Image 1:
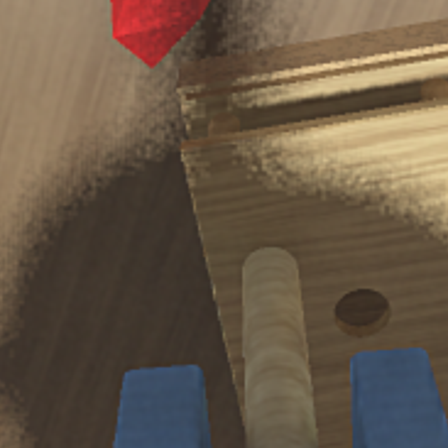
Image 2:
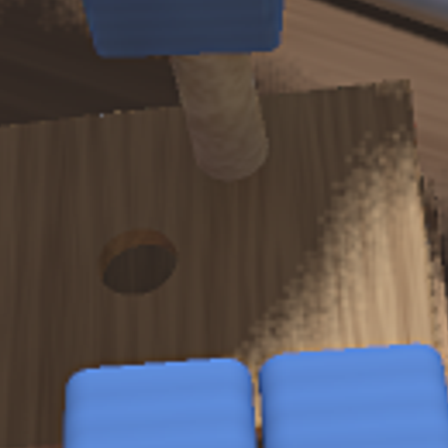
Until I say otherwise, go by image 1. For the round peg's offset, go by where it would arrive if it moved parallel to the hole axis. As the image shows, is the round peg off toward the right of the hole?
No
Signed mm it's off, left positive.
13.3 mm
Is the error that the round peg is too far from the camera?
No
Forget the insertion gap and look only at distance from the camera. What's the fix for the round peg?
Move it away from the camera.
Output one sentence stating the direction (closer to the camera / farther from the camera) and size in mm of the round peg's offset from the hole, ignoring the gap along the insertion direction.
The round peg is 11.2 mm closer to the camera.
